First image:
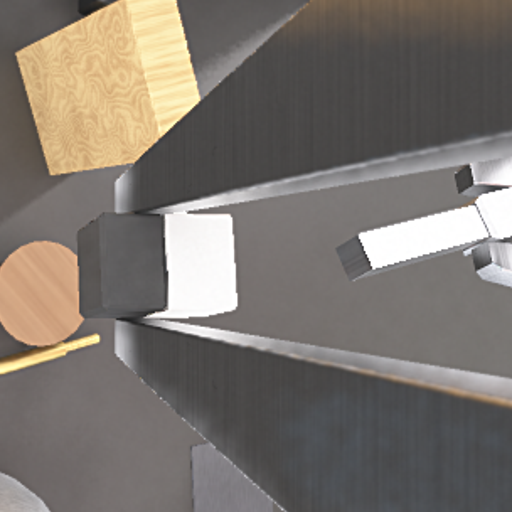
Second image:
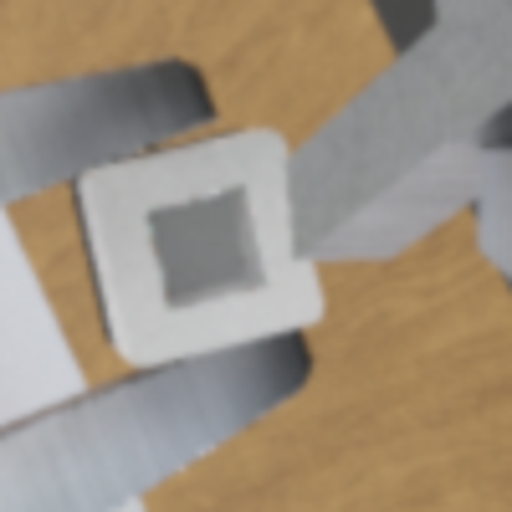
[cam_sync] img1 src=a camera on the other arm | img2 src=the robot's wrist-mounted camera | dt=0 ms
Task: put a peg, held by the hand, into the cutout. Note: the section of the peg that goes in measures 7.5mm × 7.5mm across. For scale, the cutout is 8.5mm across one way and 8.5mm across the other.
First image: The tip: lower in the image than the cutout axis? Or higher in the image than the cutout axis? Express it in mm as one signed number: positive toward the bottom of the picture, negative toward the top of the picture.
-1.9
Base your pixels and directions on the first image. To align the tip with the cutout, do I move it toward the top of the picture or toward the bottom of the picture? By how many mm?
1.9 mm down
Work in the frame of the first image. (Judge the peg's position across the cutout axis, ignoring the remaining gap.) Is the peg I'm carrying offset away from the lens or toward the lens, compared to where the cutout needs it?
It's offset away from the lens.
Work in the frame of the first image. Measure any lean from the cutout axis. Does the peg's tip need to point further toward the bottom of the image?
No
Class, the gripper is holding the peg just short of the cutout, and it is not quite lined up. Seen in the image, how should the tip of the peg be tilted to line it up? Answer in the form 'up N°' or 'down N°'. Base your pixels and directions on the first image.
up 11°
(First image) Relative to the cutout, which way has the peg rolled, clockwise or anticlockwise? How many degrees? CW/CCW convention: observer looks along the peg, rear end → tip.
12 degrees clockwise
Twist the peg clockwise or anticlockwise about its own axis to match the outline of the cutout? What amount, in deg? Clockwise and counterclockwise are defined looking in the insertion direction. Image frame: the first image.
12 degrees anticlockwise
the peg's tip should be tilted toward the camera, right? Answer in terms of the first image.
no
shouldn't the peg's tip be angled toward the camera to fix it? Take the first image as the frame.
no
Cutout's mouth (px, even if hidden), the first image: (215, 267)
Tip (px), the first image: (353, 258)
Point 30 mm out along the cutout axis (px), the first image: (358, 268)
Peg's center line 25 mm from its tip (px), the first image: (436, 236)
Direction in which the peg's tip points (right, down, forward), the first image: [-0.84, 0.20, -0.51]
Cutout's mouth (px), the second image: (208, 248)
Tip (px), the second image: (338, 209)
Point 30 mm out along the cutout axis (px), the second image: (260, 266)
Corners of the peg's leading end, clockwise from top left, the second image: (284, 161), (381, 159), (391, 258), (293, 261)
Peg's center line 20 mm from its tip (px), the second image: (429, 137)
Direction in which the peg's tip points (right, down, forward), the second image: [-0.39, 0.32, 0.86]
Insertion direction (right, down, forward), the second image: [-0.27, 0.06, 0.96]
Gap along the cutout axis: 33.0 mm
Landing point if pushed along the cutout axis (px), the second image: (269, 198)
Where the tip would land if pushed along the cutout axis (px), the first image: (202, 257)
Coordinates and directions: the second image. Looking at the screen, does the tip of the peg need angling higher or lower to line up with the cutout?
Higher
